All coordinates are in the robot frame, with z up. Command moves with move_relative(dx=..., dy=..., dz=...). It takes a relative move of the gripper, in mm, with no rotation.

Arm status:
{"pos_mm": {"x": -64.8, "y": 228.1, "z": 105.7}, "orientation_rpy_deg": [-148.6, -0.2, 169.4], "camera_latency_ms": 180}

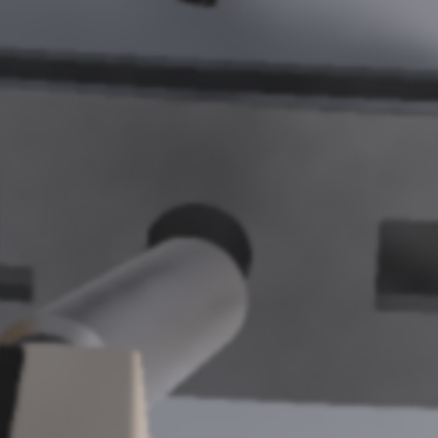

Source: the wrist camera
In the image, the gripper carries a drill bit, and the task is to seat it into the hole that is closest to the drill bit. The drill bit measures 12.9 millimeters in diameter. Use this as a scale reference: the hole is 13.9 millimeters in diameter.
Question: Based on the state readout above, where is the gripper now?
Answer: {"x": -64.8, "y": 228.1, "z": 105.7}
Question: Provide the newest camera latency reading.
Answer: 180 ms
